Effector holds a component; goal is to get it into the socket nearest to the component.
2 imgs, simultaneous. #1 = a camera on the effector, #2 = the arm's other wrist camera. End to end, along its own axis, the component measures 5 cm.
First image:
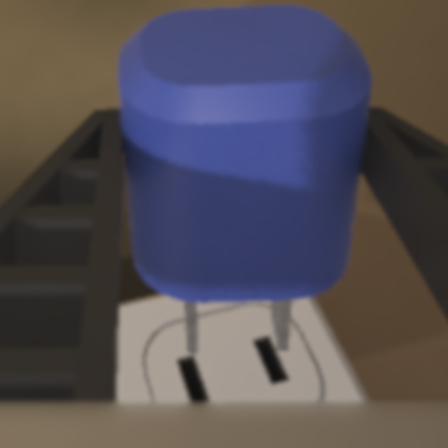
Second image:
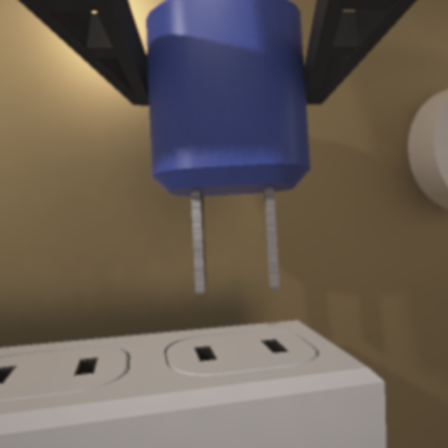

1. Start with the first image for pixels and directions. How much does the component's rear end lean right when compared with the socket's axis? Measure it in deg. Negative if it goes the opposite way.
-2
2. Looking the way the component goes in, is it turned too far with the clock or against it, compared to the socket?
With it
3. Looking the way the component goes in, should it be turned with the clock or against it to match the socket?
Against it
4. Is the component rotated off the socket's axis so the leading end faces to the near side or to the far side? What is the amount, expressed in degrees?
Near side, 3 degrees
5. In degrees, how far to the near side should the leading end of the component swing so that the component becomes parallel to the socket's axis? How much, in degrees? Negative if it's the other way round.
-3
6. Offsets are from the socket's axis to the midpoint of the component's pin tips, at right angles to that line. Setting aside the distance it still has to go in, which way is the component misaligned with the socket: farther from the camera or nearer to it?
Nearer
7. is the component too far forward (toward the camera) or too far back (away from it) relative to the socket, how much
too far forward, 1 mm
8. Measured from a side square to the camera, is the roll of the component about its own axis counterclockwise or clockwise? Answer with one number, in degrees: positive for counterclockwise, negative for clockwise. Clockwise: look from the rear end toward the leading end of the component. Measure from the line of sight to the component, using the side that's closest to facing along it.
8
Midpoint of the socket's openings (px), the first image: (232, 369)
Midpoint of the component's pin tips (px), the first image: (235, 334)
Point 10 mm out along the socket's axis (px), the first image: (235, 331)
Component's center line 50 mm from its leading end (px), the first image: (240, 45)
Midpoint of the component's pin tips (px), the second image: (238, 290)
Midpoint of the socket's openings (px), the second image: (240, 349)
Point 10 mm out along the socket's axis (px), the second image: (239, 293)
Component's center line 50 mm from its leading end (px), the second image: (224, 15)
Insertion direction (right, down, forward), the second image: [0.02, 1.00, 0.00]
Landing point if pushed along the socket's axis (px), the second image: (239, 351)
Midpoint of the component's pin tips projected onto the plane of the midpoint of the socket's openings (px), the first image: (231, 375)
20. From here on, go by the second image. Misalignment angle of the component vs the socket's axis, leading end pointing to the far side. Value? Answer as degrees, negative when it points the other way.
-4
